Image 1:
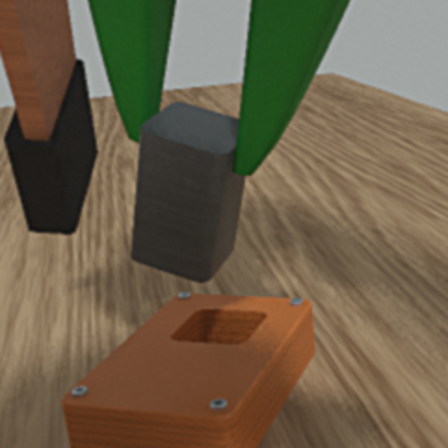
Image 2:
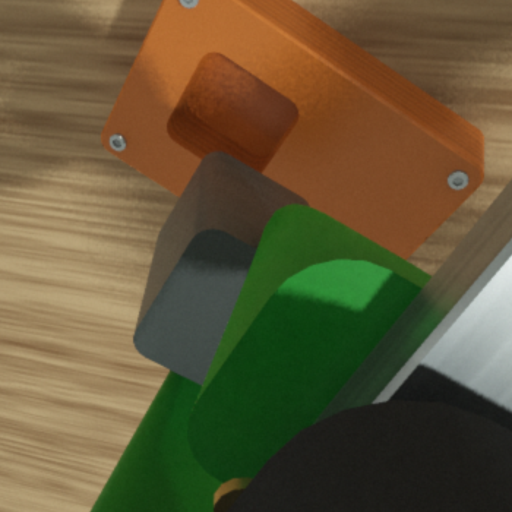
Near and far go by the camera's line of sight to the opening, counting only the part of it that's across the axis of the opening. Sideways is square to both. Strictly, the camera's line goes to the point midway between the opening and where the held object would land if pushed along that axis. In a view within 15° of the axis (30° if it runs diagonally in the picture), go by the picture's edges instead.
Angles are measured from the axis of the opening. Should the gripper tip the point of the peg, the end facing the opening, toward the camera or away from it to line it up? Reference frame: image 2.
Toward the camera
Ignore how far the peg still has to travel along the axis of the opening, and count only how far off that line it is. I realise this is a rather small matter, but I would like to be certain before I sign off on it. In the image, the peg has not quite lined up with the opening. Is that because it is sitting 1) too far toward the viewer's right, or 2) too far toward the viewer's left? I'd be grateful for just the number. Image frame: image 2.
1
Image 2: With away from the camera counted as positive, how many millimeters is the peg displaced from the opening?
4 mm
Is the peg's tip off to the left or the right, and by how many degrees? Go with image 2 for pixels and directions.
The left, 8.8°
